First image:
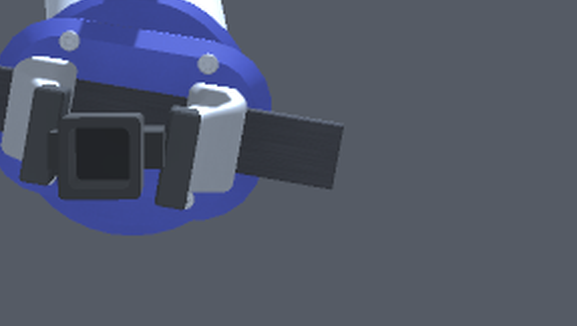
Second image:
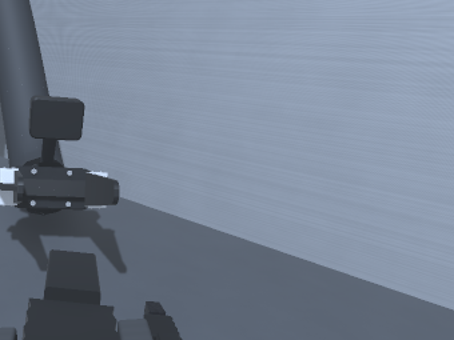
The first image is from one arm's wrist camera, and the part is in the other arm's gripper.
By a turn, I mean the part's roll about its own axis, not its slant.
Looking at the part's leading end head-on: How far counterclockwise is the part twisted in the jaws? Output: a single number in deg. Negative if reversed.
10
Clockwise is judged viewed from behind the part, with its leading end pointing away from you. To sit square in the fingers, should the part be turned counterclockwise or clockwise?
counterclockwise
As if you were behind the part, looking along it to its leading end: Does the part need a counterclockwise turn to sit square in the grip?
yes
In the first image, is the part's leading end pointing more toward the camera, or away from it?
toward
